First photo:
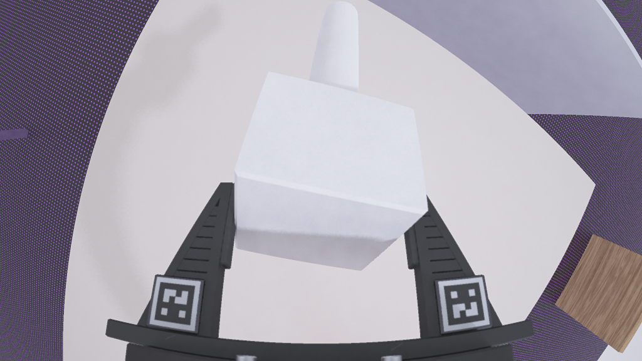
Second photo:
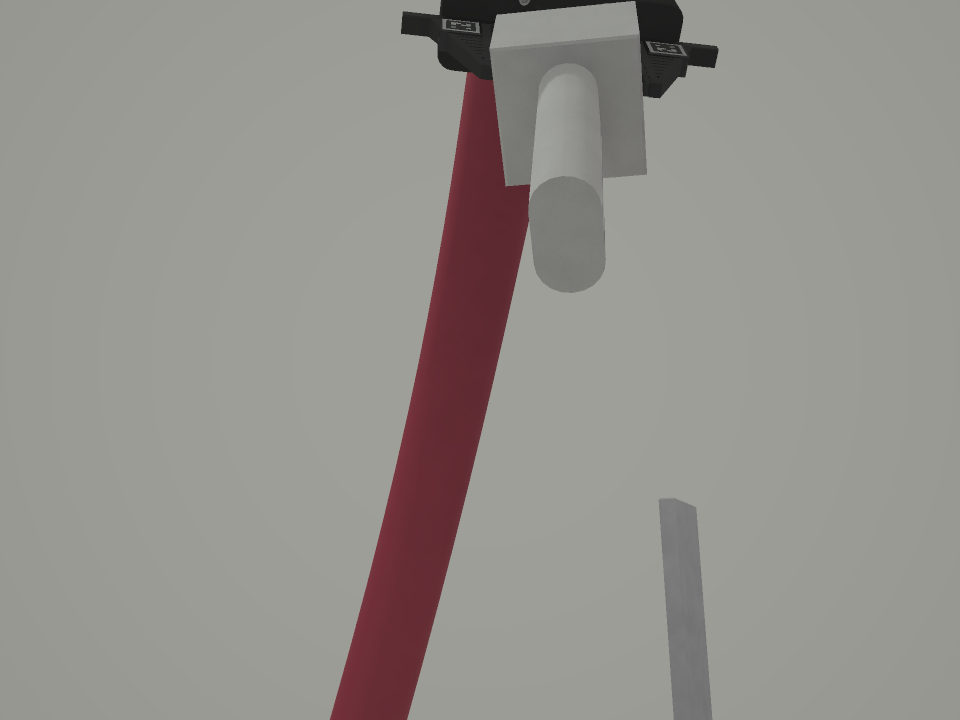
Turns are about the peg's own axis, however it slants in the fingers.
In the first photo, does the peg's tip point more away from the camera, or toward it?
away
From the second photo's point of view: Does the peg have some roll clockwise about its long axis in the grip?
no
